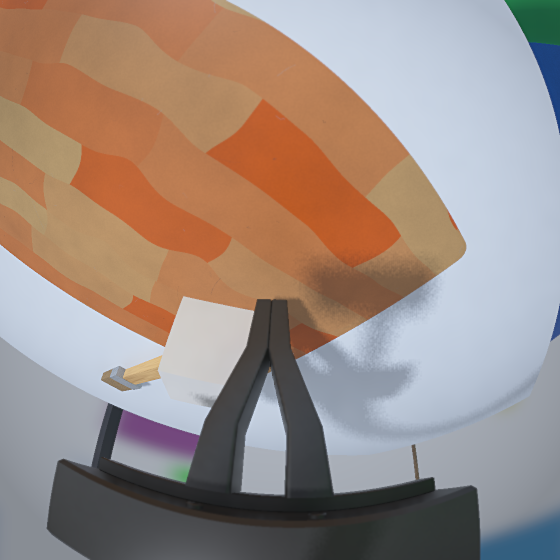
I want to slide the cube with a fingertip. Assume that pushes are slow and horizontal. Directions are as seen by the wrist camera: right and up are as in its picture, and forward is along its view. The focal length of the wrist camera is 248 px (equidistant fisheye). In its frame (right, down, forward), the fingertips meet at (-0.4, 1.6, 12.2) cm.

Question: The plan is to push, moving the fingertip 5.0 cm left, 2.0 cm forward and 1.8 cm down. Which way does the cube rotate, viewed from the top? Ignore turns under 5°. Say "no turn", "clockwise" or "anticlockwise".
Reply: anticlockwise

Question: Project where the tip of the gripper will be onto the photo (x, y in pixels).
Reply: (192, 336)

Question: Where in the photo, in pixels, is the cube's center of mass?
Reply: (213, 359)
